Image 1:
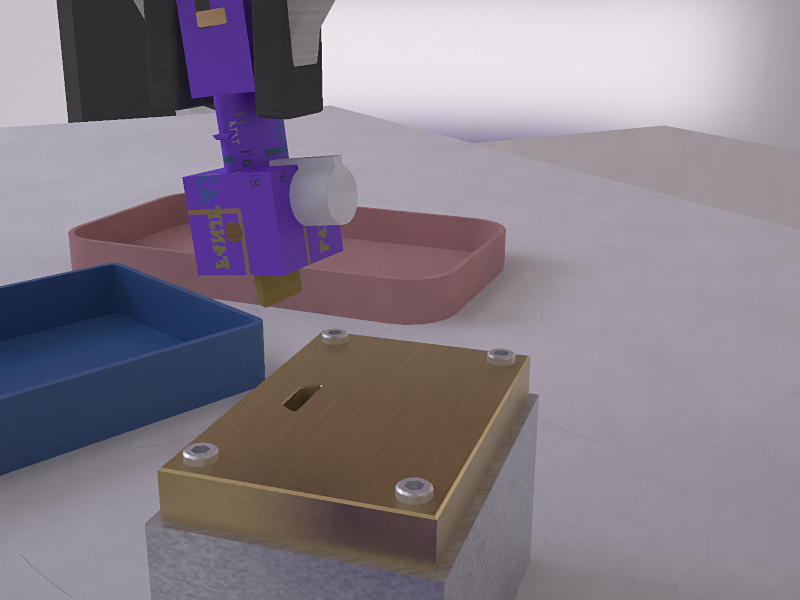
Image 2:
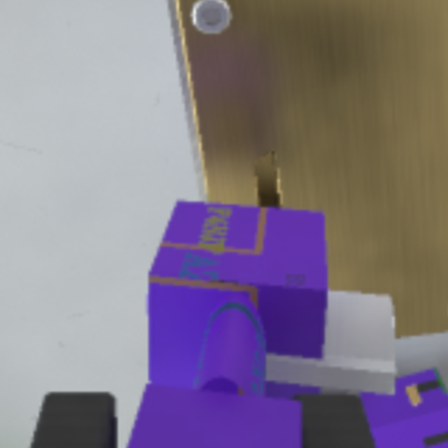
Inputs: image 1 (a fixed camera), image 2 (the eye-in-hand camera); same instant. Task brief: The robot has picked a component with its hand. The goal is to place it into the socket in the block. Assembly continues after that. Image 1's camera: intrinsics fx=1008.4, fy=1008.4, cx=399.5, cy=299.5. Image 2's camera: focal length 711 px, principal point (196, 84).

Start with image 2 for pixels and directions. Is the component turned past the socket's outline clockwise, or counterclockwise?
clockwise
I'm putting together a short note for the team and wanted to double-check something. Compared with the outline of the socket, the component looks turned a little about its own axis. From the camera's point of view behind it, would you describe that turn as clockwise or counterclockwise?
Clockwise
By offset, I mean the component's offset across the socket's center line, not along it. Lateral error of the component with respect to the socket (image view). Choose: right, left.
Left
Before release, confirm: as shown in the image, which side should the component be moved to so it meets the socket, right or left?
Right
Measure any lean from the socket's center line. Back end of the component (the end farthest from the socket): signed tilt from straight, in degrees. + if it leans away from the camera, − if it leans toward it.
-3.0°
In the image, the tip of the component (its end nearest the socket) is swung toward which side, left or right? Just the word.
right
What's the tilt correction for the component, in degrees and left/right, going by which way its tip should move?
8.1° left
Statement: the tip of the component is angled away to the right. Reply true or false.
true
